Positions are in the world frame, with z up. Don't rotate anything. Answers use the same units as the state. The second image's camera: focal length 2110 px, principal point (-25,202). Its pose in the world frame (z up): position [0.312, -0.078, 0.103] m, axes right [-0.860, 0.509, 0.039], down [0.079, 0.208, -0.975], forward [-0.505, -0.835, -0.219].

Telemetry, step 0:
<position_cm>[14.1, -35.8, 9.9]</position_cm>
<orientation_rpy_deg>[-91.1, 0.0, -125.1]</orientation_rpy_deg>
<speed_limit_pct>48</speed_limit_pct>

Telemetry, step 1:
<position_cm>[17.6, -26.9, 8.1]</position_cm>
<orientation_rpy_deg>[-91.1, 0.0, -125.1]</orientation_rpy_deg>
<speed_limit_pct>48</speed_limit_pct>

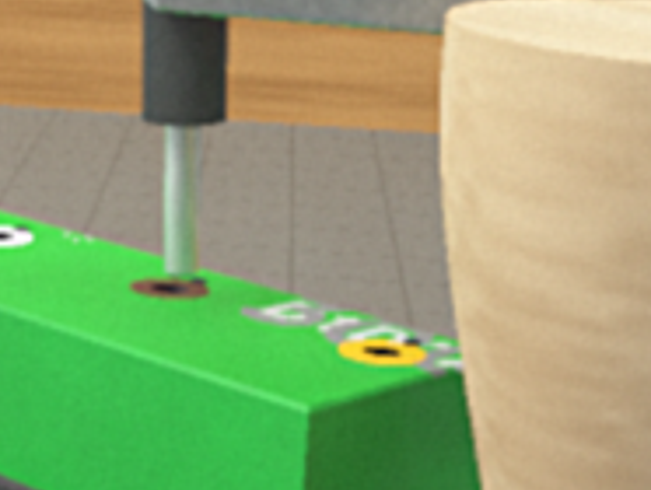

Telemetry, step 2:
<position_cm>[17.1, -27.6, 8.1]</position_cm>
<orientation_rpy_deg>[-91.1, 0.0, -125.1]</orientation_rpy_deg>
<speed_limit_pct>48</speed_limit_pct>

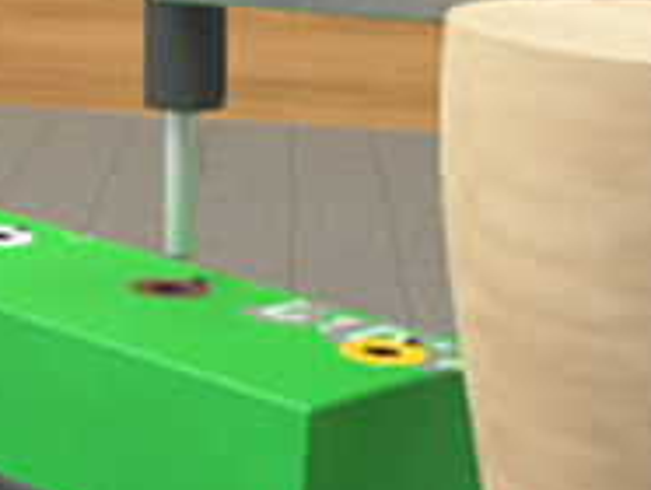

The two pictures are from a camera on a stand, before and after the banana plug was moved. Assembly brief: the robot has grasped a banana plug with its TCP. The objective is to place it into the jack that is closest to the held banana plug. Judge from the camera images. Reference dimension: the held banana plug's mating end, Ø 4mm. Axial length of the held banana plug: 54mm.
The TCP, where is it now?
[17.1, -27.6, 8.1]

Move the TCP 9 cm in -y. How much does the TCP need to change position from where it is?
[0.0, -9.0, 0.0]
